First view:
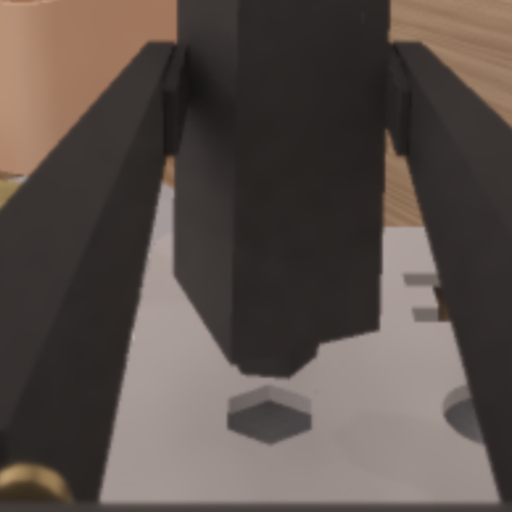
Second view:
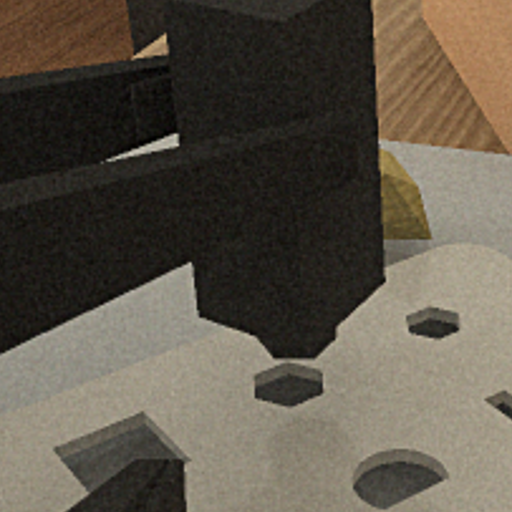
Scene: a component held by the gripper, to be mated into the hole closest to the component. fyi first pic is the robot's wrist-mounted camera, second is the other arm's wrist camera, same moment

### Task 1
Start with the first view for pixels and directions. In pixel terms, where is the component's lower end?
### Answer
(270, 353)
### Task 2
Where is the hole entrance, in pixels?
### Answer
(269, 413)
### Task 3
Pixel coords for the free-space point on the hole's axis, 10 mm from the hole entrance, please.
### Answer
(269, 368)
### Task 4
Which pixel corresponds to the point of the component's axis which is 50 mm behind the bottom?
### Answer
(276, 114)
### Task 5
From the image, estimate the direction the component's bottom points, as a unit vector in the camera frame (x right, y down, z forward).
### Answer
[-0.02, 0.96, 0.28]
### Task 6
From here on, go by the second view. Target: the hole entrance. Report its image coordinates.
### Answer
(288, 384)
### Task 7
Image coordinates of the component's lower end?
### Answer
(296, 340)
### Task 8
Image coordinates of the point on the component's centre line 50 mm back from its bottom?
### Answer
(281, 143)
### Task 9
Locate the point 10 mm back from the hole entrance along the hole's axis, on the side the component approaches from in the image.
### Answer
(286, 349)
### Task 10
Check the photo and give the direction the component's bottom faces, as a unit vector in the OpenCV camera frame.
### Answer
[0.02, 0.77, 0.64]
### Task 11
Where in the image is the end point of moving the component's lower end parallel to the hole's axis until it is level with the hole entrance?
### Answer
(299, 379)
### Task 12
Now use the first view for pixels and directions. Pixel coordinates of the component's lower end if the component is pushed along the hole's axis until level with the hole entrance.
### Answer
(270, 404)
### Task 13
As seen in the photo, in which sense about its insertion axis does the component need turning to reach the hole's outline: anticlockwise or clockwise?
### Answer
clockwise
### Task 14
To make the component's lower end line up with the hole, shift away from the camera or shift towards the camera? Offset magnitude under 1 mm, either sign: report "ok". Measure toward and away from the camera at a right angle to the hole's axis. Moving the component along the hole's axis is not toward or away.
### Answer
towards
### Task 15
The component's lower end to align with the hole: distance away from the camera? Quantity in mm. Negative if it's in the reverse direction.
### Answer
-3
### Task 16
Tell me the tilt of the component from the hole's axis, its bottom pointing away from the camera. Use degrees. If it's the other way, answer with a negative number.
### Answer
1.4
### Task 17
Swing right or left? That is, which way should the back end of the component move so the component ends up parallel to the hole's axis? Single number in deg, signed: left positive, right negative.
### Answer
1.2
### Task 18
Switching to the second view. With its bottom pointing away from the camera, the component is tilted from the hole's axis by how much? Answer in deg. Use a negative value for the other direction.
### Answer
1.7
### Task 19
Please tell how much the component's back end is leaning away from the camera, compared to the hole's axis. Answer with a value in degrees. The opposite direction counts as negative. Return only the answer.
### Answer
-1.7
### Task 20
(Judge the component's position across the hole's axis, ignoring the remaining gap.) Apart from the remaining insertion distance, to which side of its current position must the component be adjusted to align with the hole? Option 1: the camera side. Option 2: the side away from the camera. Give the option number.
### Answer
1
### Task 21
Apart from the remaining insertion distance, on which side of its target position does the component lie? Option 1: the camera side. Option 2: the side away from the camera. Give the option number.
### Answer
2
